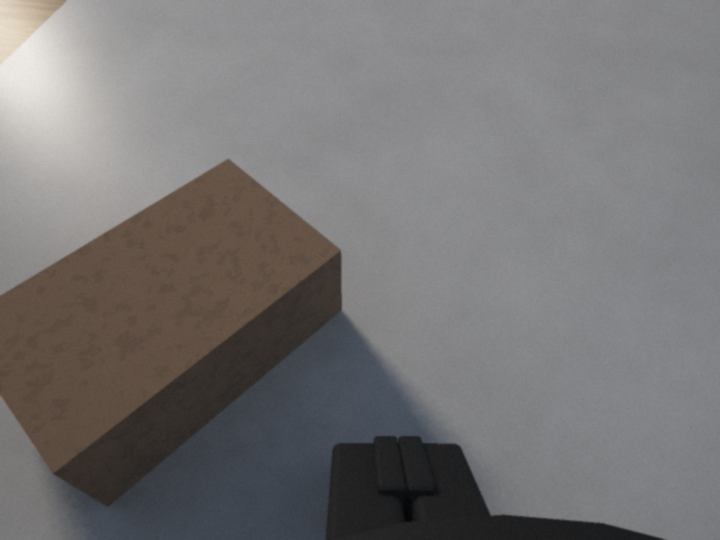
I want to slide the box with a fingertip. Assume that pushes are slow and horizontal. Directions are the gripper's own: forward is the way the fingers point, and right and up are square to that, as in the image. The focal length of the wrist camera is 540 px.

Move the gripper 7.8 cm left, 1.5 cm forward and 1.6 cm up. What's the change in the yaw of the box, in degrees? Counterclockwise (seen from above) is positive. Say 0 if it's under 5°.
-44
